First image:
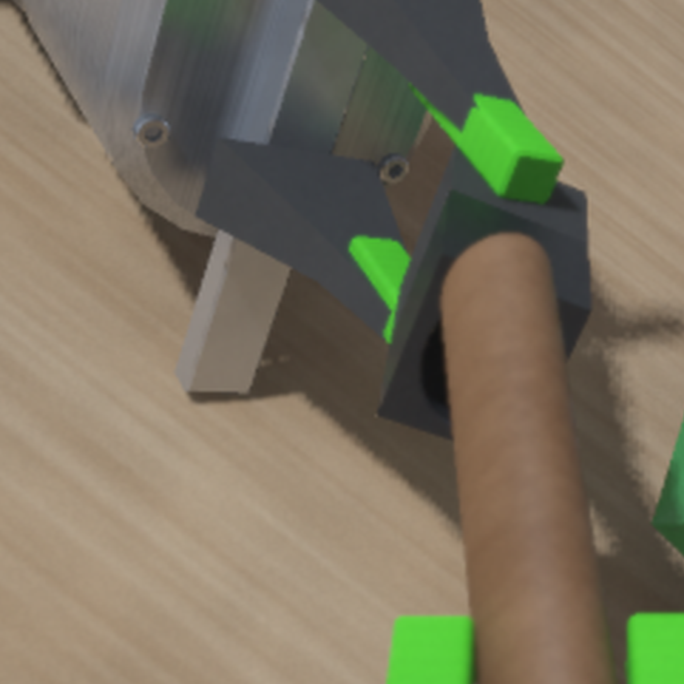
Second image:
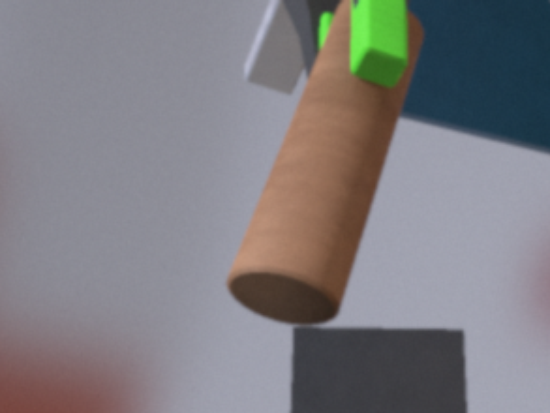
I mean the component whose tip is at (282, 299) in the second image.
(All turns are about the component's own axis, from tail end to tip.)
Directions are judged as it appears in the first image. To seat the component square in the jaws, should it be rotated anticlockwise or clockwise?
anticlockwise
